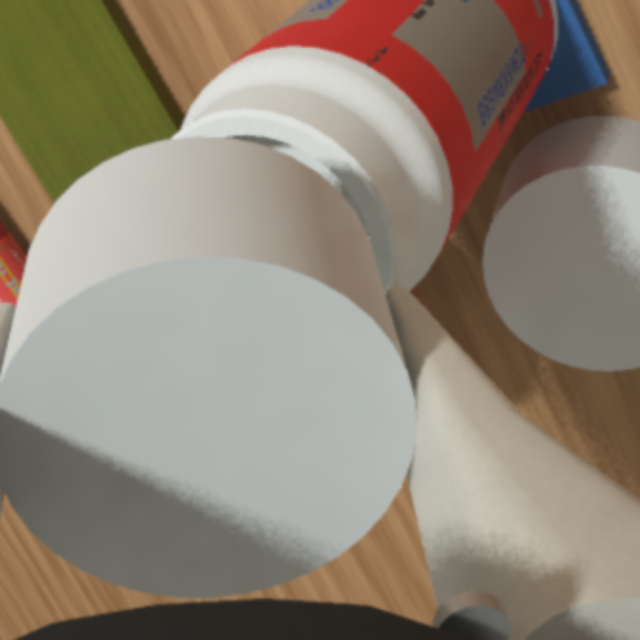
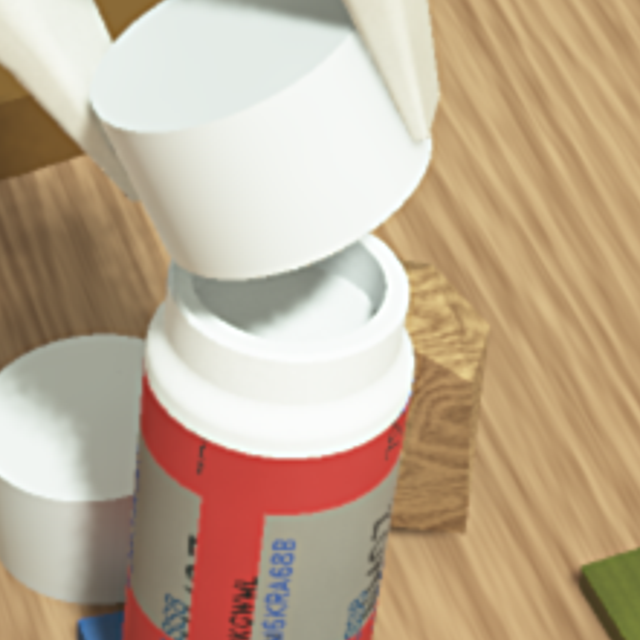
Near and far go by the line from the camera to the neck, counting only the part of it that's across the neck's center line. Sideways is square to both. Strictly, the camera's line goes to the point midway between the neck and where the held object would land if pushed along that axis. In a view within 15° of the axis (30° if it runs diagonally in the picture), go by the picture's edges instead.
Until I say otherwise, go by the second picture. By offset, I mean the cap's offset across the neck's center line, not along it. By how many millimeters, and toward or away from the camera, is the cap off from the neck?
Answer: 2 mm toward the camera.

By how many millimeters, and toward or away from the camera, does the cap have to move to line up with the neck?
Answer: 2 mm away from the camera.

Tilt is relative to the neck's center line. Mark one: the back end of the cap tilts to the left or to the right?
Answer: left

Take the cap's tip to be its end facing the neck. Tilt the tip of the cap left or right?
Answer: Left

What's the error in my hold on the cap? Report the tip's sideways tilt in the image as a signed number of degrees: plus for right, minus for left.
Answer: 27°

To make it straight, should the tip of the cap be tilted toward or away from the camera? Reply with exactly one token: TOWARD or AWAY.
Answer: AWAY
